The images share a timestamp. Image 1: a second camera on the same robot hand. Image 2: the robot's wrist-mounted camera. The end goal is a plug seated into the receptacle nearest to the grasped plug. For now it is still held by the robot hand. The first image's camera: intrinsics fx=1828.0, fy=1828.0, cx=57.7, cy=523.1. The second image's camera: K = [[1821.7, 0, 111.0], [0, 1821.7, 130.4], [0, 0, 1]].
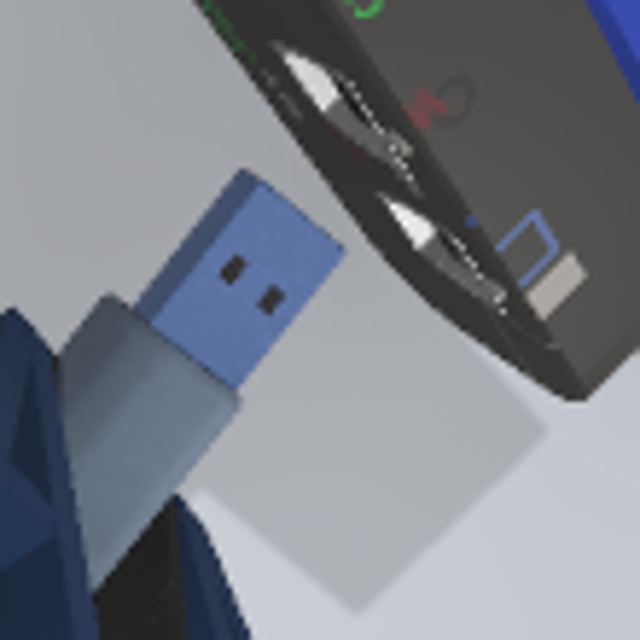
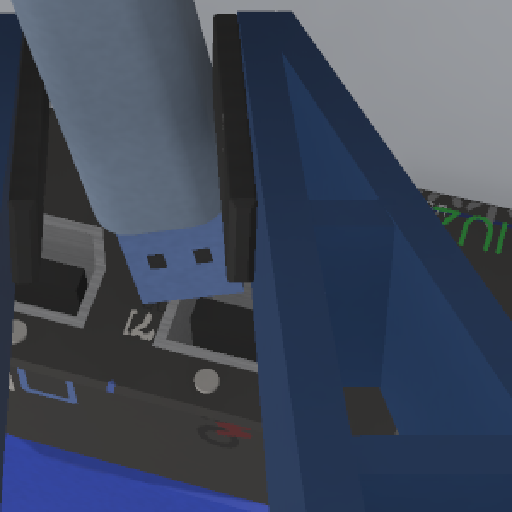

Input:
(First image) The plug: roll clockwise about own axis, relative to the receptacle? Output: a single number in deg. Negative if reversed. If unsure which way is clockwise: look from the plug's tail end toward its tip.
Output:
-19
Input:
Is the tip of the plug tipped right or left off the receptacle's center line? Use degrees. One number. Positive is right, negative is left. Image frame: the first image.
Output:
-6
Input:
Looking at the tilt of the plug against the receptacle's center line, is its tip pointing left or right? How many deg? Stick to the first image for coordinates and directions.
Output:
Left, 6°
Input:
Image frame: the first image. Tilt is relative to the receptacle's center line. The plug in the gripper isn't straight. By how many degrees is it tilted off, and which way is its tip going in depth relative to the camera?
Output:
5°, tip toward the camera
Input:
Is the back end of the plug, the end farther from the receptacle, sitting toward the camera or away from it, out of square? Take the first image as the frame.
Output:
Away from it
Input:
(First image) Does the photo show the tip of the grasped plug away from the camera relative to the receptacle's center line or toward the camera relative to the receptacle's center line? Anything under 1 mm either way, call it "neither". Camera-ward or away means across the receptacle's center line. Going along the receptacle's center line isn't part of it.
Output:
Away
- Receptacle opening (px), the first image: (337, 103)
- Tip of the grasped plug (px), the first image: (287, 203)
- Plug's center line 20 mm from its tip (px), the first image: (103, 437)
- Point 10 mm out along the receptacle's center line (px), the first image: (230, 213)
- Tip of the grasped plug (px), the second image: (192, 261)
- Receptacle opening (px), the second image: (231, 311)
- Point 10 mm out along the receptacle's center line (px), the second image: (226, 244)
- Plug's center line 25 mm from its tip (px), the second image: (125, 56)
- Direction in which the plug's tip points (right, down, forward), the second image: [0.22, 0.61, 0.76]
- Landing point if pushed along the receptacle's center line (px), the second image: (197, 305)
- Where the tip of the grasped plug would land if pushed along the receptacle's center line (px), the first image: (357, 131)
